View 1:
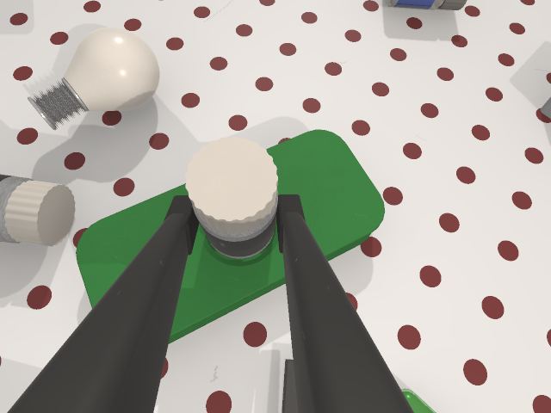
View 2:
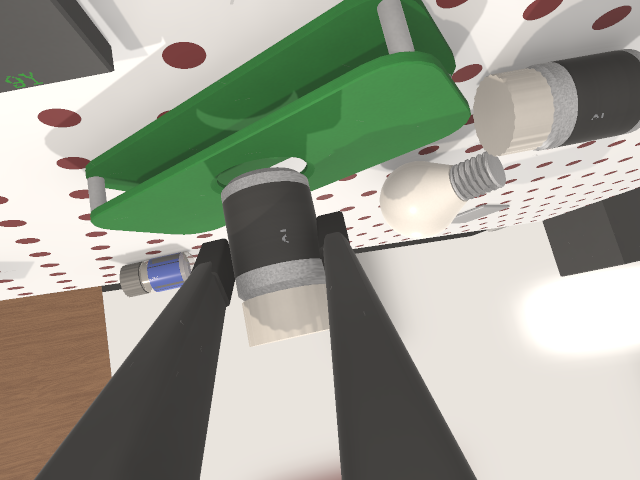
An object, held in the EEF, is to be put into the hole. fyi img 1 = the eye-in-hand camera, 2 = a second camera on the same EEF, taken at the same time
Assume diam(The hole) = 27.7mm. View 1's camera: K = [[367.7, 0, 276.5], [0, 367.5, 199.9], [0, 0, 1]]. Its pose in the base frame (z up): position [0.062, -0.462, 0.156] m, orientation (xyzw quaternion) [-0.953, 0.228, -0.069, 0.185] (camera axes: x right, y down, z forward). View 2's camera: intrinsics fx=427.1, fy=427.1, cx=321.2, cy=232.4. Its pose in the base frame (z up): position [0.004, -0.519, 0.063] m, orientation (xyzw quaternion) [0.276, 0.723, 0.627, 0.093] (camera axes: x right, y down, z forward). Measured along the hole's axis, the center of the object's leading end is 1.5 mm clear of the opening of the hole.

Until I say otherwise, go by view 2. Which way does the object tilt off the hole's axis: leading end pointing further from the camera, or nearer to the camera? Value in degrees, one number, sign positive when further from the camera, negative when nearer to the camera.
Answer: 2
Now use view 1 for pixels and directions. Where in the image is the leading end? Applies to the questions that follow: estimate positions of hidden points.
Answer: [240, 225]
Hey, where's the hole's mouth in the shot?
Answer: [240, 226]
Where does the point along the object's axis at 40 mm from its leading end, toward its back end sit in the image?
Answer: [233, 186]
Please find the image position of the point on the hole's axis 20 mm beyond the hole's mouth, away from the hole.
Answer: [237, 207]
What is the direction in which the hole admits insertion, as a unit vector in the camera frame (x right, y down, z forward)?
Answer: [-0.05, 0.38, 0.92]
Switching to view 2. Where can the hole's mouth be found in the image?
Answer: [263, 179]
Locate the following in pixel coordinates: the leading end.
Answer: [263, 183]
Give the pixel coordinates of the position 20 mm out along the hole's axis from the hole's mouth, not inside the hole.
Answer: [276, 242]
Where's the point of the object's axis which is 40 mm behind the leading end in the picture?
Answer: [290, 314]
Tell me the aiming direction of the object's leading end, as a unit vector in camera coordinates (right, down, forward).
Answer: [-0.21, -0.95, 0.23]
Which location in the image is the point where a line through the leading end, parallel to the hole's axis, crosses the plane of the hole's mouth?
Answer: [263, 178]
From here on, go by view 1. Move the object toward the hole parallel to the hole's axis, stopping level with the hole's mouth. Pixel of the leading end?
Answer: [240, 227]
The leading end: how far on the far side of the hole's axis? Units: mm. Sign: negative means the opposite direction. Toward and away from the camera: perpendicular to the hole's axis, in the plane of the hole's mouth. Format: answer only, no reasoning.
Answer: -0.4
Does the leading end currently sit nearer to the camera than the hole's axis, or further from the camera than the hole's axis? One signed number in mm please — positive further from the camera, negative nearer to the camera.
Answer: -0.4
